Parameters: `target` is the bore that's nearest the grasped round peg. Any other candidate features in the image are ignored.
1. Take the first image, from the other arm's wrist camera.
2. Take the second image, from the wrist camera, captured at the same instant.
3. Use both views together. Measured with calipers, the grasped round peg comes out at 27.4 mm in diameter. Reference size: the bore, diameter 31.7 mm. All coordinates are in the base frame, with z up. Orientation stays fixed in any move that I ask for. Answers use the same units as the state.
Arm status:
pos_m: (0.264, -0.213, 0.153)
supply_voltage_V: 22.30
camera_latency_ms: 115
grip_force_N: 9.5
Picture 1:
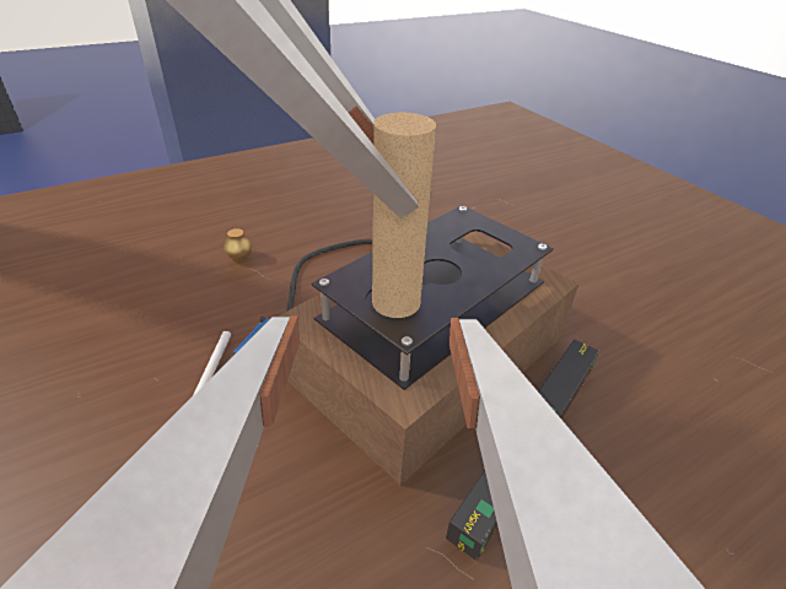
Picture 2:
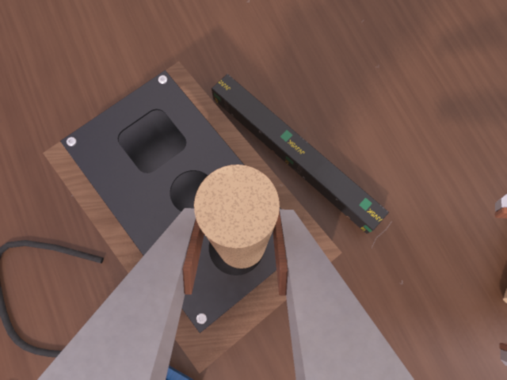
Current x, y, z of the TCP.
(0.264, -0.213, 0.153)
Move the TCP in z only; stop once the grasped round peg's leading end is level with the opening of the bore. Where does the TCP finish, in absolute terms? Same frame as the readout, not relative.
(0.264, -0.213, 0.152)
